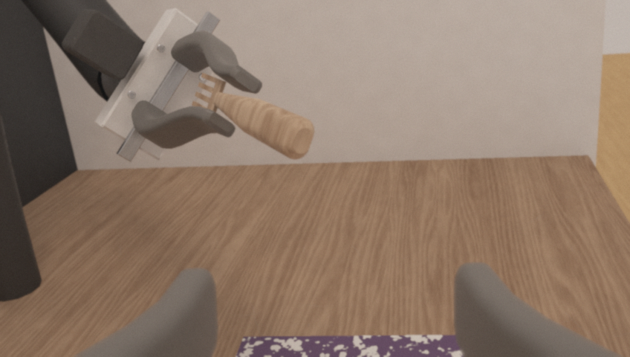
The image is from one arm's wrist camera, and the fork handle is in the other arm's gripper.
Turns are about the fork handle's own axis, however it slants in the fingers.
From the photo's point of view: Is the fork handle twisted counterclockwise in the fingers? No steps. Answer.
yes
